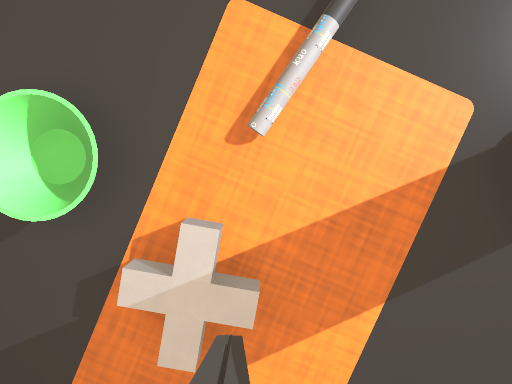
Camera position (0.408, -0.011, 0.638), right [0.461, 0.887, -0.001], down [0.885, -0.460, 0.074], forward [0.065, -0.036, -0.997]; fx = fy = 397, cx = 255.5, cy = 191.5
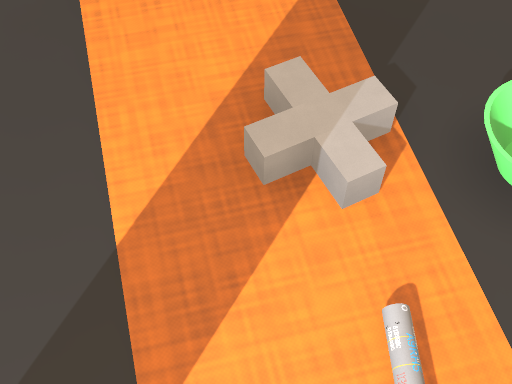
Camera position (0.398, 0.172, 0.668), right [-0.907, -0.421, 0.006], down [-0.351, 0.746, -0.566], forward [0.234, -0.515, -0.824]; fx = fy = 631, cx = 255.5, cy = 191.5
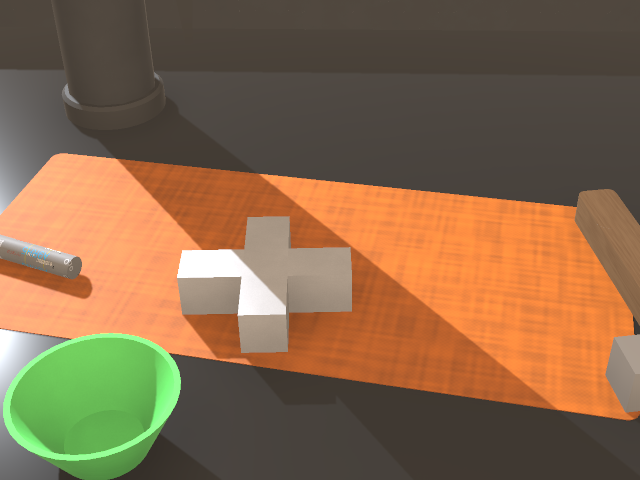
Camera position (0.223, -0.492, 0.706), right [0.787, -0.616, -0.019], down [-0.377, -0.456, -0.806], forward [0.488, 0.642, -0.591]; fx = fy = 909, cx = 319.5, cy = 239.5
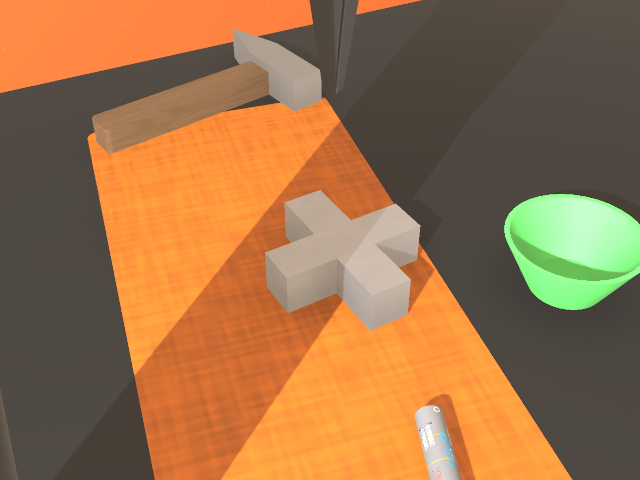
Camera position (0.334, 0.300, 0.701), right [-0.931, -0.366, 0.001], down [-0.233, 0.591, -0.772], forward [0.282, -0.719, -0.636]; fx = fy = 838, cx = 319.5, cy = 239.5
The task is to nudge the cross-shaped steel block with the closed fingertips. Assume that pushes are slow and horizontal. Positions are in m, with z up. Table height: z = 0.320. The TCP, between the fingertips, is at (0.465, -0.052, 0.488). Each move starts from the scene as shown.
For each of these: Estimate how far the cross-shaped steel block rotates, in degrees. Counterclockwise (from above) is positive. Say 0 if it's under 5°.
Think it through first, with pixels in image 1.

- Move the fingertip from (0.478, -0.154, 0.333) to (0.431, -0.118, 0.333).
Center of mass: (191, 292)
Path: (136, 324) to (147, 251)
Looking along the push, its line passes 0.039 m left of the center of mass.
Pushing on the left turns it clockwise.
Answer: -37

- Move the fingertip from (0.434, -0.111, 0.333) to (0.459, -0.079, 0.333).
Center of mass: (191, 292)
Path: (157, 251) to (208, 260)
Looking along the push, its line passes 0.027 m left of the center of mass.
Pushing on the left turns it clockwise.
Answer: -27

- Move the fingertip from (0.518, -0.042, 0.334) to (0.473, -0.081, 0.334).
Center of mass: (191, 292)
Path: (286, 305) to (215, 277)
Looking along the push, its line passes 0.018 m right of the center of mass.
Pushing on the right turns it counterclockwise.
Answer: 17
